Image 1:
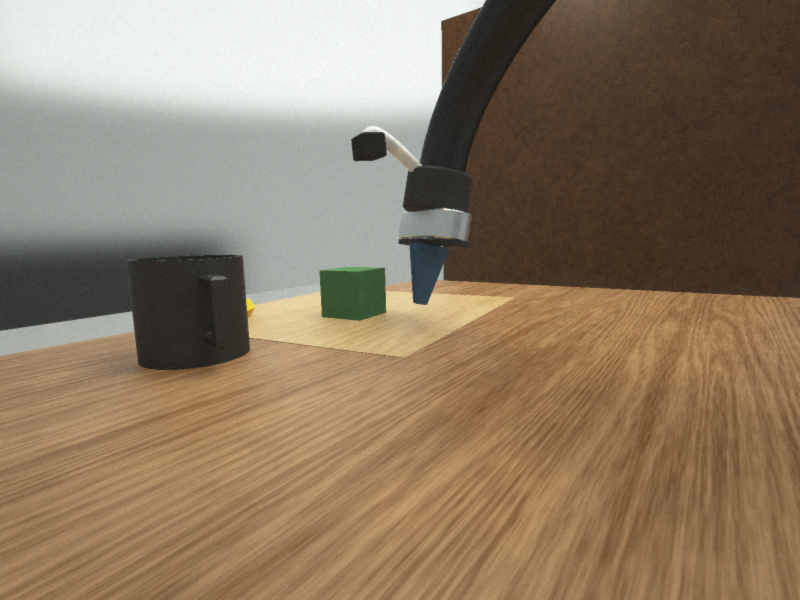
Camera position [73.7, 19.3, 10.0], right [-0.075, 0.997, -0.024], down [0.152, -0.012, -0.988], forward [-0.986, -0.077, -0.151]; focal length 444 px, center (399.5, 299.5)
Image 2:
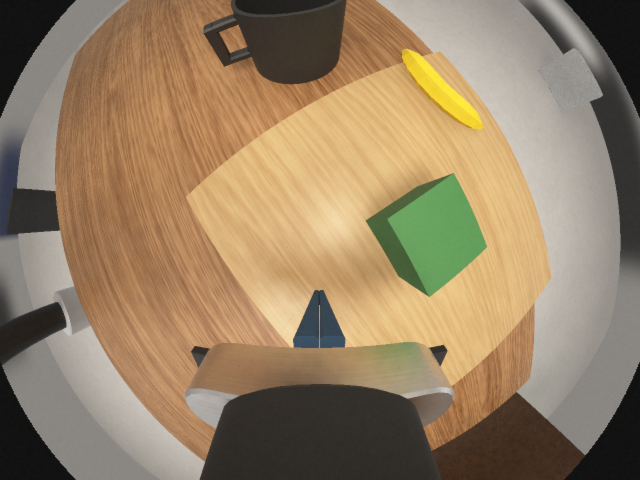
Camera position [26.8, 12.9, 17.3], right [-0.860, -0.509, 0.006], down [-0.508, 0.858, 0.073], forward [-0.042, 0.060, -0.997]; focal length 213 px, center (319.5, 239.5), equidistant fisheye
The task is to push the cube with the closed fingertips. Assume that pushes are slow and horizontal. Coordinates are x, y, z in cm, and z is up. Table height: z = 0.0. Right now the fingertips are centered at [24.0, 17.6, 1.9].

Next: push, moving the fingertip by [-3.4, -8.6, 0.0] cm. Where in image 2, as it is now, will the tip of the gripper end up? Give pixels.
[413, 224]

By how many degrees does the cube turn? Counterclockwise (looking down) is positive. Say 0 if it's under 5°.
-24

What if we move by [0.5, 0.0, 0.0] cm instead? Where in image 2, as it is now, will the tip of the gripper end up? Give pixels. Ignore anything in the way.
[312, 295]

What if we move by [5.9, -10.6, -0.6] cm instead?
[323, 141]

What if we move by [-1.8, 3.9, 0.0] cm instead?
[314, 345]

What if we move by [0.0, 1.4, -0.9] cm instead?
[310, 308]

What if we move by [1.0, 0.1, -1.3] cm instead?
[307, 287]
